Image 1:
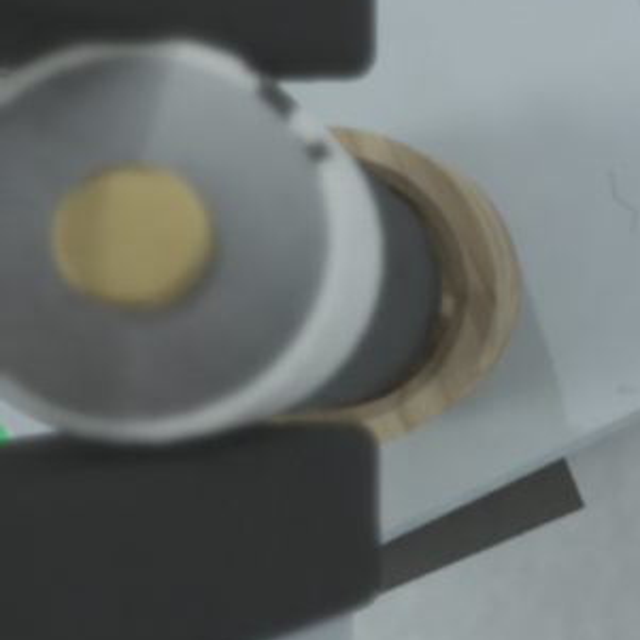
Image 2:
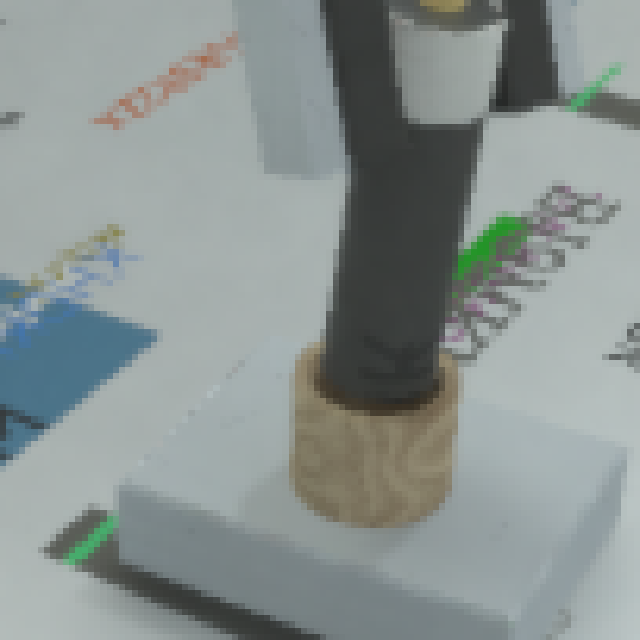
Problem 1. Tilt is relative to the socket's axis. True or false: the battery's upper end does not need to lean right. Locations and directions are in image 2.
true

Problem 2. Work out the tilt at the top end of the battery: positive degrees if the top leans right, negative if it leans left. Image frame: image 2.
+5°

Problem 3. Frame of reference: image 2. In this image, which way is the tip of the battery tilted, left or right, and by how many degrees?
Left, 5 degrees
